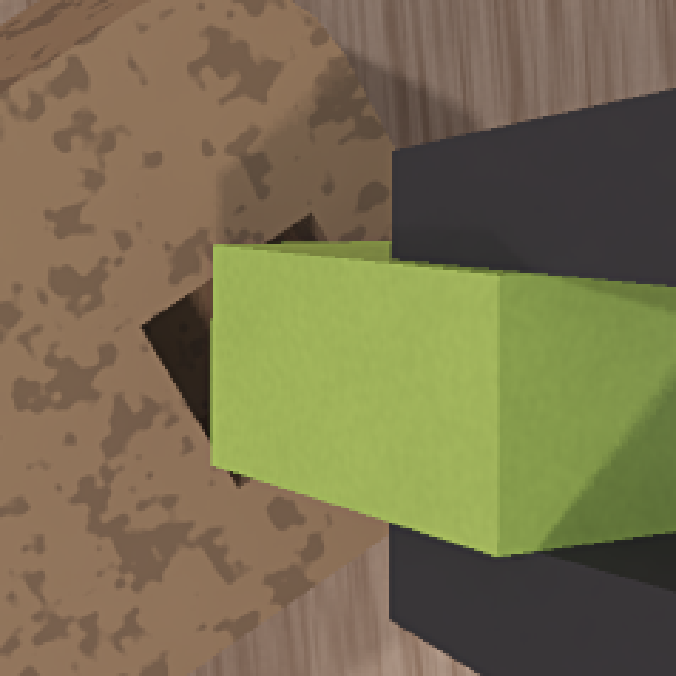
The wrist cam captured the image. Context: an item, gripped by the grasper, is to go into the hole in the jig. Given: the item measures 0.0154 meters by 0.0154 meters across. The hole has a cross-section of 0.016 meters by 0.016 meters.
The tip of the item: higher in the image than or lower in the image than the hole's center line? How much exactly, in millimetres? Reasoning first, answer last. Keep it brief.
Tip at (301, 349), hole at (274, 351)
Gap along the axis ≈ 8.6 mm
Pushed straight in, it lands at (260, 317)
Its miss has a component of 35.7 px up in the image
Scale that way ≈ 12.47 px/mm
Offset = 35.7 / 12.47 = 2.9 mm
Final answer: Higher, 2.9 mm
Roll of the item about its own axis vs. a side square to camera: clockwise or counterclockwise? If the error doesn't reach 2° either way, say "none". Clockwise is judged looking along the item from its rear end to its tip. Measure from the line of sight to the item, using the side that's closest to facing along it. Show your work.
Across its tip, its midline runs from (300, 456) to (302, 243)
Square to the camera, that would run from (283, 455) to (319, 244)
So it's rolled about 11° counterclockwise
Final answer: Counterclockwise
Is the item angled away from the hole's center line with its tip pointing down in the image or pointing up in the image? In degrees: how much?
Down, 9°
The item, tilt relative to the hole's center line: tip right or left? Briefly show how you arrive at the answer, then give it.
Tip at (301, 349)
20 mm back along its center line: (493, 386)
If it were straight, that would be at (423, 445)
The difference has a component of 74.9 px right
At about 15.01 px/mm, that's 74.9 / 15.01 = 5.0 mm
Its rear end leans asin(5.0 / 20) = 14° that way, so its tip points left
Final answer: Left
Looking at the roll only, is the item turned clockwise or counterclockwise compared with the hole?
Clockwise
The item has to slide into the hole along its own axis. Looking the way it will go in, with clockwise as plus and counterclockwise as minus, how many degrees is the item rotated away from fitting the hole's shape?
+35°
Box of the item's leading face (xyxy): [210, 241, 386, 464]
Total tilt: 17°
